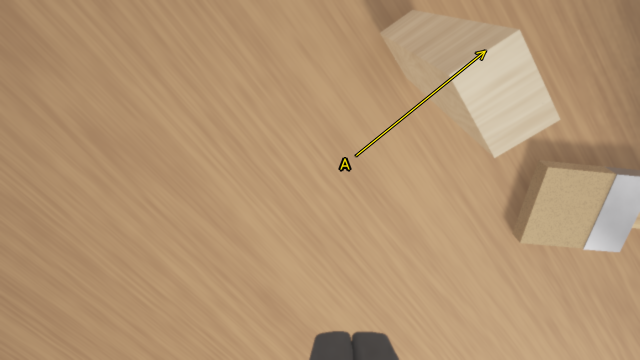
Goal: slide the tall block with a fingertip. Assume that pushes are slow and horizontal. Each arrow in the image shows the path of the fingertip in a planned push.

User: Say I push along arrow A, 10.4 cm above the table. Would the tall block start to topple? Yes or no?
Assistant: Yes
